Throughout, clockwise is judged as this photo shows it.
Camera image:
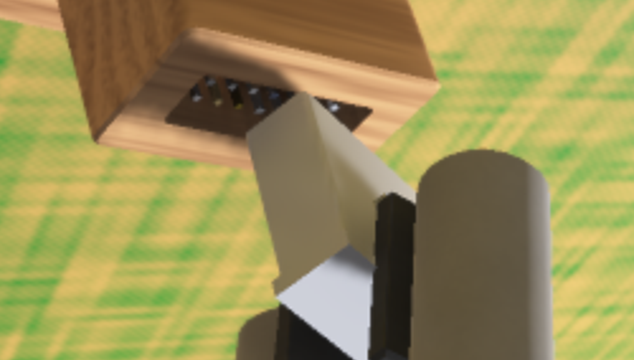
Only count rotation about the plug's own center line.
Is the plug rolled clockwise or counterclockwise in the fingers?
Clockwise

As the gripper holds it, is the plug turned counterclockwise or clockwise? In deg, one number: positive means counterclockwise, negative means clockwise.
-17
